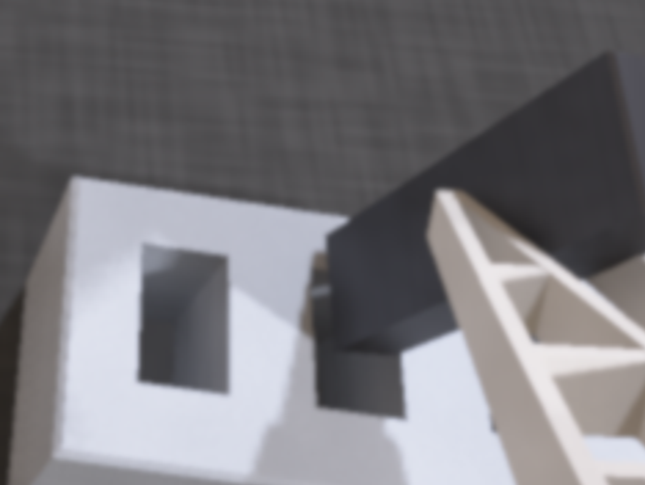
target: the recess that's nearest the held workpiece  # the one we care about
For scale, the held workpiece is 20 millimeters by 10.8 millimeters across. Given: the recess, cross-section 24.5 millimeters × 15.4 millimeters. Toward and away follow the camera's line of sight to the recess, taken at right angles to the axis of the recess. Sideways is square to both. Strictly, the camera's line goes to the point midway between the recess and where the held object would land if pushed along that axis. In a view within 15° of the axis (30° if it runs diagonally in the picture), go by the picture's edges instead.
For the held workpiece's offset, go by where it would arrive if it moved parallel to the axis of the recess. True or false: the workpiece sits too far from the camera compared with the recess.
True
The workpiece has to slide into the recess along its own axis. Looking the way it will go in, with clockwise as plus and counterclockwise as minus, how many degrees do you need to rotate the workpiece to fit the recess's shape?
+5°
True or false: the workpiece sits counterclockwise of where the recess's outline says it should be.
True.
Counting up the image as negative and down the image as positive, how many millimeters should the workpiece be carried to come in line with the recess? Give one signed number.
+5.6 mm
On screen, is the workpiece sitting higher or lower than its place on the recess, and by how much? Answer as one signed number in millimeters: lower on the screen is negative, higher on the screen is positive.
+5.6 mm
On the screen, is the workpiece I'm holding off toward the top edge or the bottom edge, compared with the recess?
top
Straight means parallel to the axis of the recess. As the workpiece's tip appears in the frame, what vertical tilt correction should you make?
Tip tilted down
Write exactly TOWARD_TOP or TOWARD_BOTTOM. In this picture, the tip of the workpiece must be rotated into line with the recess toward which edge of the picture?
TOWARD_BOTTOM
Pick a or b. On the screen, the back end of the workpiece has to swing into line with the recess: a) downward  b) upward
b
